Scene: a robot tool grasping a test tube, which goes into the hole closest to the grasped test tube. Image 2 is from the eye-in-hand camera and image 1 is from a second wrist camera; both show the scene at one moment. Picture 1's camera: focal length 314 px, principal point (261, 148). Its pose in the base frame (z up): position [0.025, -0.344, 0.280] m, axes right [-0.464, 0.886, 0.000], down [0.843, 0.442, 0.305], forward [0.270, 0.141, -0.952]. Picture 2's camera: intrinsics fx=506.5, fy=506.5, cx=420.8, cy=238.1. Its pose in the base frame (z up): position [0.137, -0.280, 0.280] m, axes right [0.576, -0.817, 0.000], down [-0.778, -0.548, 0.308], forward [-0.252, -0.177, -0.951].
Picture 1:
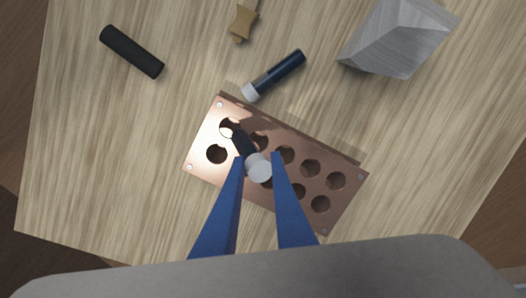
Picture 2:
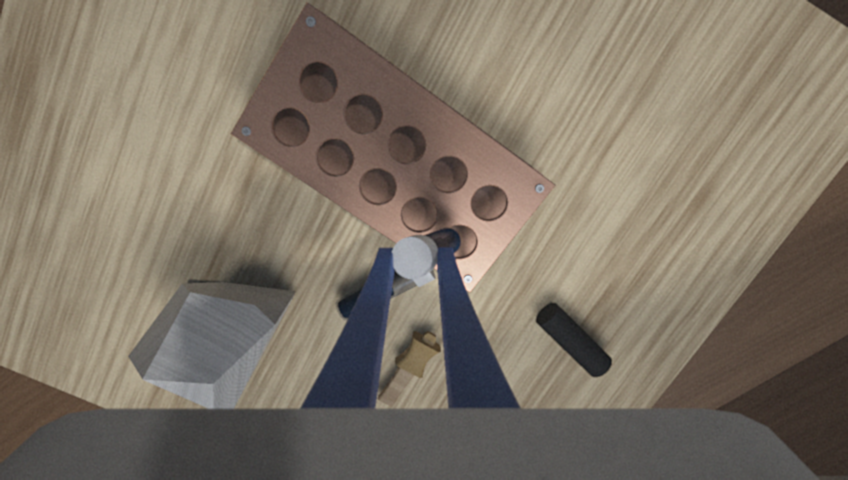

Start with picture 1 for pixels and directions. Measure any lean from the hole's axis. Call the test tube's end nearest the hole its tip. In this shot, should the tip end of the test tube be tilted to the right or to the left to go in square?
It should be tilted to the right.

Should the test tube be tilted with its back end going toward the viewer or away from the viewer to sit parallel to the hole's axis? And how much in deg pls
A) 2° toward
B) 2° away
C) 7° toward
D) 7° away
A

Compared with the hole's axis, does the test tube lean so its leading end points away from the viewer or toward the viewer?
toward

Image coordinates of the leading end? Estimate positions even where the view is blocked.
(237, 135)

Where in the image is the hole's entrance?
(230, 128)

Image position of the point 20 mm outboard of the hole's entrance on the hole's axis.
(227, 135)

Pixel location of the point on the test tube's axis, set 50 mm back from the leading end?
(259, 168)

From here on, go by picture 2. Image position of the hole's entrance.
(459, 242)

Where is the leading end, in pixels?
(447, 241)

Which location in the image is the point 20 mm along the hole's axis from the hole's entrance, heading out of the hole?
(462, 256)

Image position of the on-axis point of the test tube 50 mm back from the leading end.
(414, 256)

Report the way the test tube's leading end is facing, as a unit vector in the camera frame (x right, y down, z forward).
[0.29, -0.11, 0.95]

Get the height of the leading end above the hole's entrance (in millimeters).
9.4 mm

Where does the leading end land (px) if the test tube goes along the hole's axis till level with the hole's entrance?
(446, 234)

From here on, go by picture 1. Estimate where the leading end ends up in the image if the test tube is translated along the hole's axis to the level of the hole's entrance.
(238, 131)

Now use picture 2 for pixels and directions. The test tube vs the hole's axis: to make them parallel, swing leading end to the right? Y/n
no
